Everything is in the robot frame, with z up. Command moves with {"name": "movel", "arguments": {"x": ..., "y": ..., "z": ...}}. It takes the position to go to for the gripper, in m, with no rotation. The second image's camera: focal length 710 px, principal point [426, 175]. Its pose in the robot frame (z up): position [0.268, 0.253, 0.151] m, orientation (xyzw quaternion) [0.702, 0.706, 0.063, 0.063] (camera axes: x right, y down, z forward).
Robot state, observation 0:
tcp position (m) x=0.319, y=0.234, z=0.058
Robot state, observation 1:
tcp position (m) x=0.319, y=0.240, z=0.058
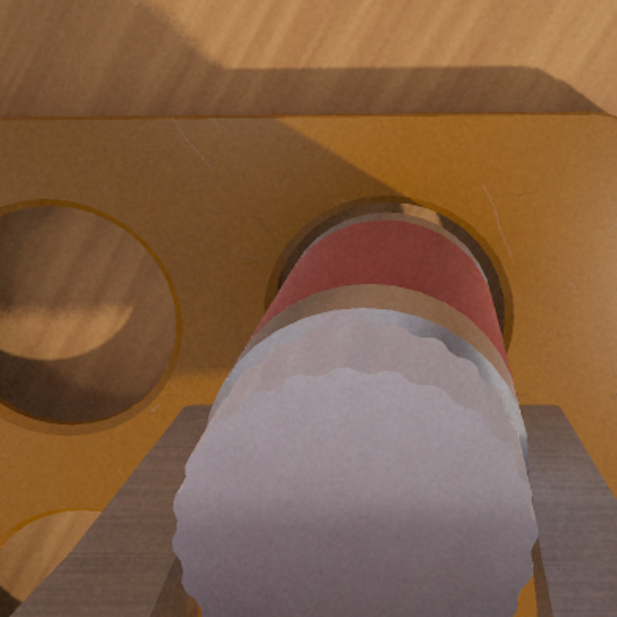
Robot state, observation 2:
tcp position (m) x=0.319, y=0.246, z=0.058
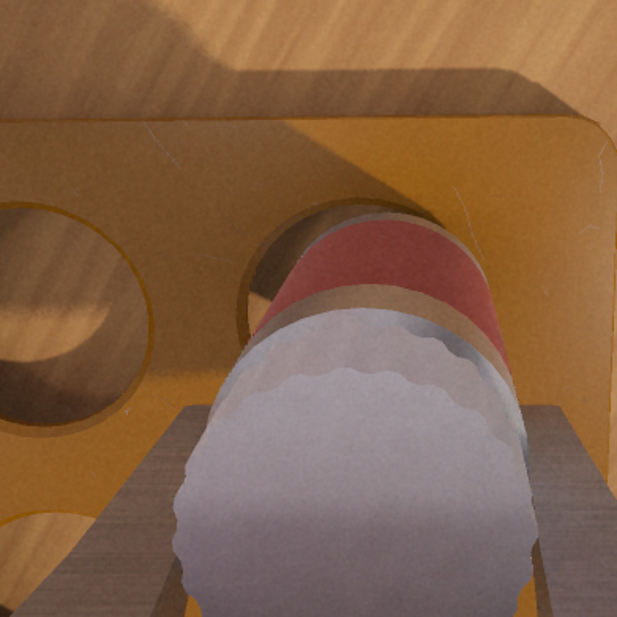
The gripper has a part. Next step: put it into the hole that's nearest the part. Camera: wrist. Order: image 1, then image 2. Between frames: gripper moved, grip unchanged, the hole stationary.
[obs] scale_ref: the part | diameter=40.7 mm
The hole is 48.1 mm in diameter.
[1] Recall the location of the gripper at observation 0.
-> x=0.319, y=0.234, z=0.058

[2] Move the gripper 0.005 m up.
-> {"name": "movel", "arguments": {"x": 0.319, "y": 0.246, "z": 0.063}}
